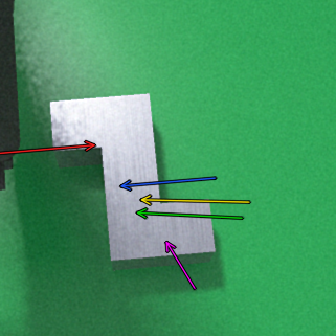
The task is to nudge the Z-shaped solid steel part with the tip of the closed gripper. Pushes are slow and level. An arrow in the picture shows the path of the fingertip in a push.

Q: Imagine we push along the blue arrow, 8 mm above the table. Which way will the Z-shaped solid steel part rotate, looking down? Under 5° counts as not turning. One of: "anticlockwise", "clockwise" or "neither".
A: neither
